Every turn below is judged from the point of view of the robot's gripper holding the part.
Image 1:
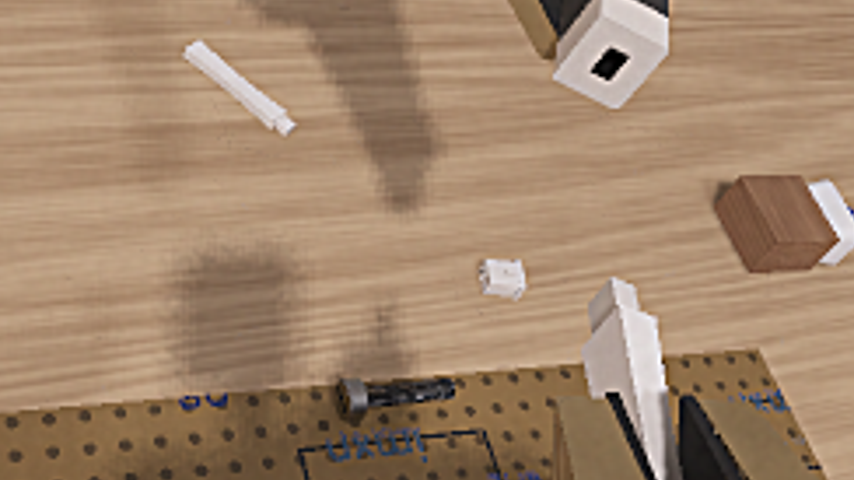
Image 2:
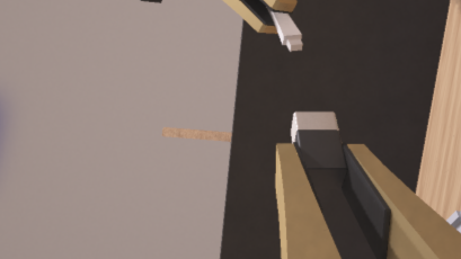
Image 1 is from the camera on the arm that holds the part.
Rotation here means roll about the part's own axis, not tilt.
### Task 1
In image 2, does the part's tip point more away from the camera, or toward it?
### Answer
toward

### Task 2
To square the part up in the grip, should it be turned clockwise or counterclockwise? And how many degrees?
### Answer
26° counterclockwise
